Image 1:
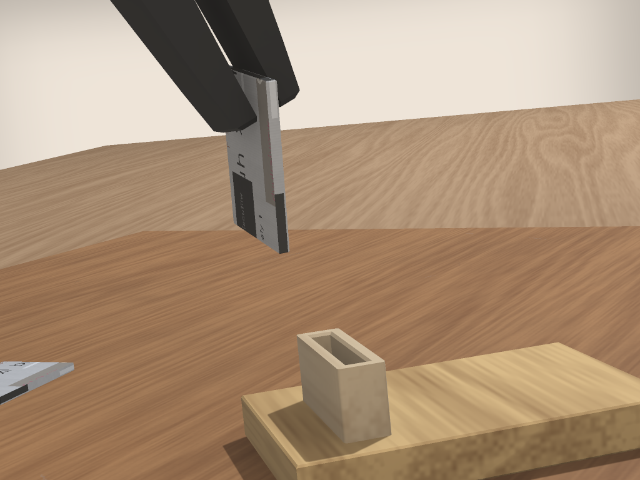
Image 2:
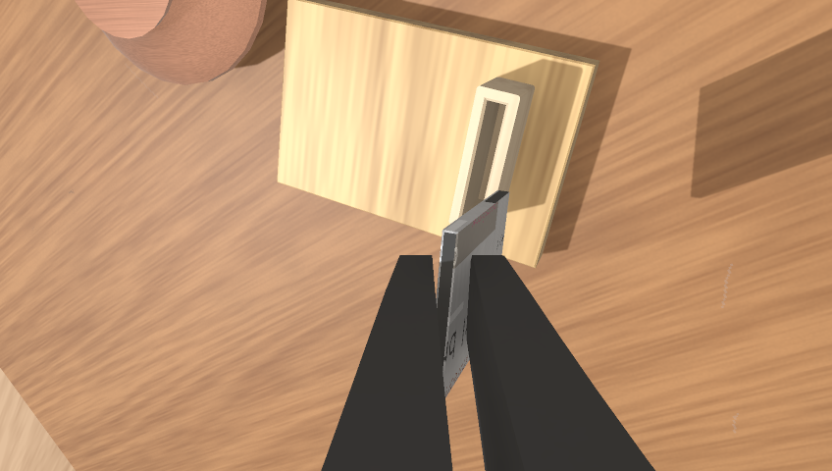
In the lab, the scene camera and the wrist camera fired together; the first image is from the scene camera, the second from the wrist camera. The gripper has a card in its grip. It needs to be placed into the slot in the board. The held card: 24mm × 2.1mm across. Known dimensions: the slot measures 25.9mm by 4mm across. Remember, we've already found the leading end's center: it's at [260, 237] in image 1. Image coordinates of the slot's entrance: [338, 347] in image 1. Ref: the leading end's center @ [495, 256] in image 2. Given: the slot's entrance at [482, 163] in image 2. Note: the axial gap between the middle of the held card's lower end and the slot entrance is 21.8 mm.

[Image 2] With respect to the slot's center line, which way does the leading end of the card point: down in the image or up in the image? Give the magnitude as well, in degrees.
9° down

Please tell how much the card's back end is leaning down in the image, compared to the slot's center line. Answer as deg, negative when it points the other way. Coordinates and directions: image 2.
-9

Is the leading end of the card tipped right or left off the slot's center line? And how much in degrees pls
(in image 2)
2° left

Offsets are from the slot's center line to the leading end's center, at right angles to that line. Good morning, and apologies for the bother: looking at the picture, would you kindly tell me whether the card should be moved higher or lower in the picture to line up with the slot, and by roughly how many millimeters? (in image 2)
Higher, by 10.2 mm

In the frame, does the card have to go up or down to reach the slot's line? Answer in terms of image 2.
It has to go up in the frame.

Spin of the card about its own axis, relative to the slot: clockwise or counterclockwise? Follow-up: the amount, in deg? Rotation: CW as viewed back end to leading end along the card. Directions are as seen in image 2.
9° counterclockwise

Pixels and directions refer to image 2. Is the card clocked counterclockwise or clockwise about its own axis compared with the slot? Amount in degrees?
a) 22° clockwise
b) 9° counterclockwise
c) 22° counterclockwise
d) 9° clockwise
b
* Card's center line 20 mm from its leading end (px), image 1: [252, 136]
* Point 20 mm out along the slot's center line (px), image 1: [328, 244]
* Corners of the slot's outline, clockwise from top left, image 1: [310, 335], [329, 332], [368, 360], [347, 364]
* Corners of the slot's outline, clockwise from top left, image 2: [486, 100], [505, 105], [478, 222], [461, 216]
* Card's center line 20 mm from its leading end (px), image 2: [466, 292]
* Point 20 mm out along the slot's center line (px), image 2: [450, 192]
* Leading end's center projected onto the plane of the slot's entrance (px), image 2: [523, 216]
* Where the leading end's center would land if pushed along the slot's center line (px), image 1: [272, 346]

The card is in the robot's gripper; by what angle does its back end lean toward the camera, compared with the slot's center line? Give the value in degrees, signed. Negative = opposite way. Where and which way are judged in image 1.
+9

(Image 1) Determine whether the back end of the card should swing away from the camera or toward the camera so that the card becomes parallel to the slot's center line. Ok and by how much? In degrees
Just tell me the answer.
9° away
